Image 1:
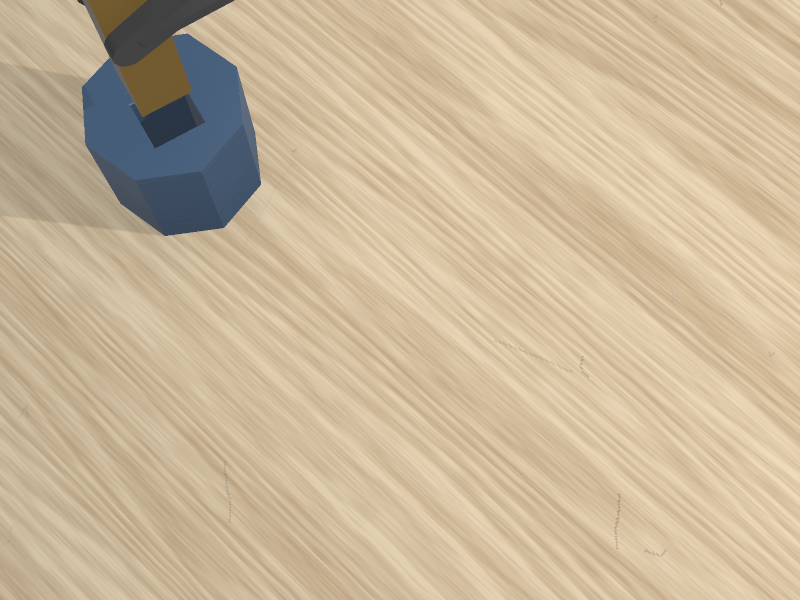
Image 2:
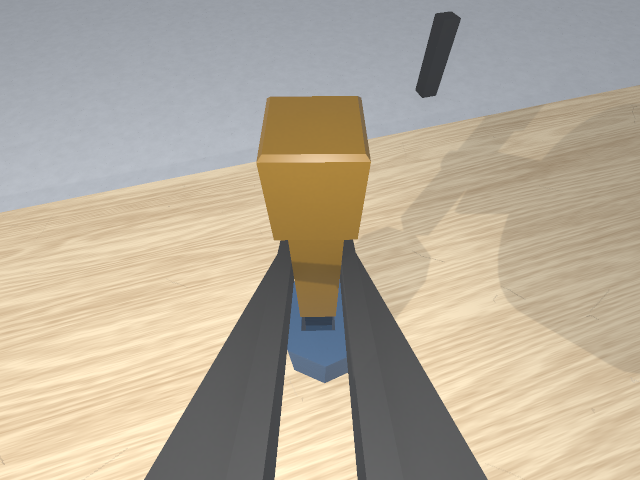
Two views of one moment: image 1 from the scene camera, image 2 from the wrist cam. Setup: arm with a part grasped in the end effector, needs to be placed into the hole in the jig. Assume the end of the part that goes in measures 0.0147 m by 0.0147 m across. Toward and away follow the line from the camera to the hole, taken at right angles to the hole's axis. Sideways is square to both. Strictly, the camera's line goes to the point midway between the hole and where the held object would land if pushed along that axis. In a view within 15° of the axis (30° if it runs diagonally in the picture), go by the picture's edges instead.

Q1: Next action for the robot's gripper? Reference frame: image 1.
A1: It's lined up and straight, so push it straight in.

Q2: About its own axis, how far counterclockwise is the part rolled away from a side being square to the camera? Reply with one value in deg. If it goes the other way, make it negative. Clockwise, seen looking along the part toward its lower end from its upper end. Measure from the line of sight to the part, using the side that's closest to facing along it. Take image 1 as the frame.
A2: +7
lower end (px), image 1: [154, 83]
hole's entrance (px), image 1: [166, 113]
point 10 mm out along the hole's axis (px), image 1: [159, 95]
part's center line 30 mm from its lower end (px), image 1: [128, 20]
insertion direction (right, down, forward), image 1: [0.01, 0.32, 0.95]
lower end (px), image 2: [317, 300]
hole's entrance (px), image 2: [318, 313]
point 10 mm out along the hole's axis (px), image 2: [318, 305]
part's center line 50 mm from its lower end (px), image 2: [316, 231]
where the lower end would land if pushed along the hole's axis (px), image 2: [318, 314]
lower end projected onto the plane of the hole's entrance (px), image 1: [167, 113]
